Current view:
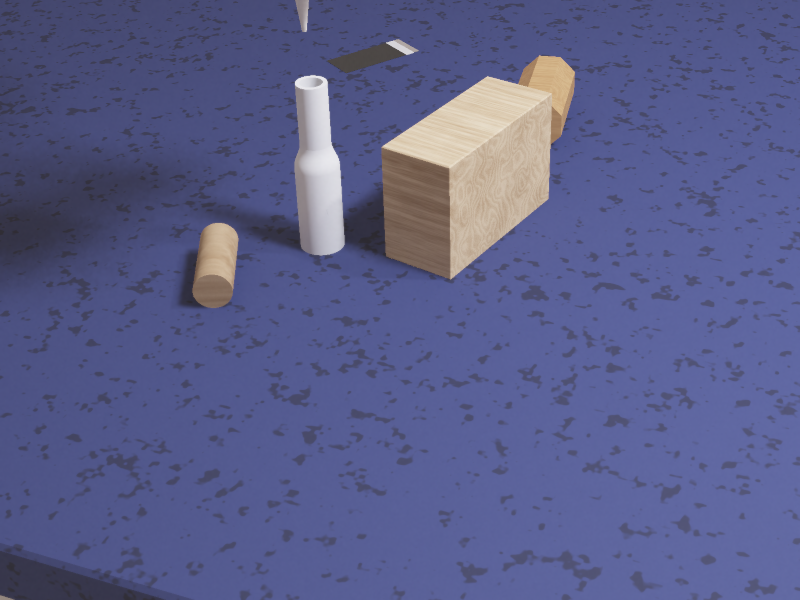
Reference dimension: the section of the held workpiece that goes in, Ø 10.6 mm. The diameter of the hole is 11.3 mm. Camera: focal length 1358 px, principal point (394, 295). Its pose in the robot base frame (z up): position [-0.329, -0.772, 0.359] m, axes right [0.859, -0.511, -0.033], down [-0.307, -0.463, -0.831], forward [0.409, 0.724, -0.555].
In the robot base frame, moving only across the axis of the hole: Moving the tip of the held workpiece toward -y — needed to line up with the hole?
Yes

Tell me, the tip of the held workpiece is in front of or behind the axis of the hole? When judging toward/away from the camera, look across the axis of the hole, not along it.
Behind

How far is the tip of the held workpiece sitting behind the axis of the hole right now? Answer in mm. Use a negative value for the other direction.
4

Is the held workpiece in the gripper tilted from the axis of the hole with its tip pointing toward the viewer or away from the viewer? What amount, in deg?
0 degrees

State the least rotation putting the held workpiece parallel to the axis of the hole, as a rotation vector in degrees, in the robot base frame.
[0, 0, 0]

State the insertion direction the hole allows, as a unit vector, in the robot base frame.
[0.00, 0.00, -1.00]
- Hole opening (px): (311, 82)
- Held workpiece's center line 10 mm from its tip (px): (302, 10)
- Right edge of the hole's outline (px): (322, 81)
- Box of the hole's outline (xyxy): [299, 77, 322, 87]
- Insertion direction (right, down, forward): [0.03, 0.83, 0.55]
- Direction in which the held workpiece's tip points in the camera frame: [0.03, 0.83, 0.55]
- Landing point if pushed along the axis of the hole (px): (307, 78)
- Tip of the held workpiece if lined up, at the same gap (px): (307, 34)
